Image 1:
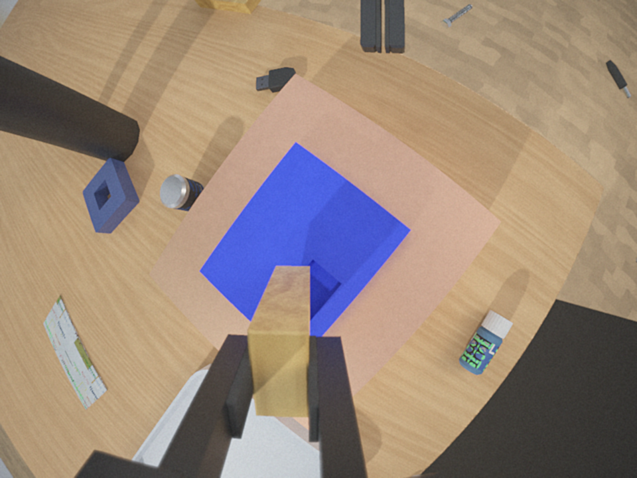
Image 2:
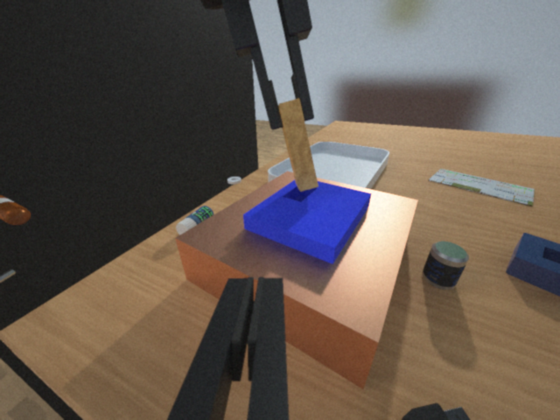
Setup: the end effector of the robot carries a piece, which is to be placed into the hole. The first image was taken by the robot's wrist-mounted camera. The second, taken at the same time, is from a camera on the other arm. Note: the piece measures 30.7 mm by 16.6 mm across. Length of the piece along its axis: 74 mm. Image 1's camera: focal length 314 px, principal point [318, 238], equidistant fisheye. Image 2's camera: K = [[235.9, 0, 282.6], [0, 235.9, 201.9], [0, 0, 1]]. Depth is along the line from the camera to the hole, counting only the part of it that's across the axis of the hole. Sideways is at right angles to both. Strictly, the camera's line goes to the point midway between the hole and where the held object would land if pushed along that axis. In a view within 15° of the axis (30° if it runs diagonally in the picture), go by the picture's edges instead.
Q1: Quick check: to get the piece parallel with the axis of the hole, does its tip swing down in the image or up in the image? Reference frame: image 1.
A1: down

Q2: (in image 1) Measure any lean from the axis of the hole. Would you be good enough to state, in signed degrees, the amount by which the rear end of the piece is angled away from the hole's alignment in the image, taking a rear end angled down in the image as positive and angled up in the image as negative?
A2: +16°

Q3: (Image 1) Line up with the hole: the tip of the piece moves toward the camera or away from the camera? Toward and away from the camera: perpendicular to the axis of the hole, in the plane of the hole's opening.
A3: toward

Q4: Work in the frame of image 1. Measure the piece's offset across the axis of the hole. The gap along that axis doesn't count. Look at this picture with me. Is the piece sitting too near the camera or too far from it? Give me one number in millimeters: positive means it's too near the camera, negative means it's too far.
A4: -4.0 mm

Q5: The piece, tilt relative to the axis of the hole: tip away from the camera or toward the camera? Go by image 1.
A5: away

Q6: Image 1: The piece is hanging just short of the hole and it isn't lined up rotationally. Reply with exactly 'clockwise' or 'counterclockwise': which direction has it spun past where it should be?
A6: counterclockwise
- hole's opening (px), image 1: [306, 296]
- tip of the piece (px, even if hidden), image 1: [293, 295]
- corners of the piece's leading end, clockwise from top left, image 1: [277, 266], [308, 267], [308, 322], [279, 321]
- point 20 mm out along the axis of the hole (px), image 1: [296, 301]
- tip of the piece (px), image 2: [306, 185]
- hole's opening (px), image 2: [300, 192]
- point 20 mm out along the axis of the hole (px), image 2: [301, 172]
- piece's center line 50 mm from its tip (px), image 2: [293, 131]
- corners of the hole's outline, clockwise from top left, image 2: [282, 196], [300, 183], [317, 188], [301, 202]
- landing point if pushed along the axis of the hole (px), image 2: [306, 192]
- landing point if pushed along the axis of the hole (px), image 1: [297, 293]

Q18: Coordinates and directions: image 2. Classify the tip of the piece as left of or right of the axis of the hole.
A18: right

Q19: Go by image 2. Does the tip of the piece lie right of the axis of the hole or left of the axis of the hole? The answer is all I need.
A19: right
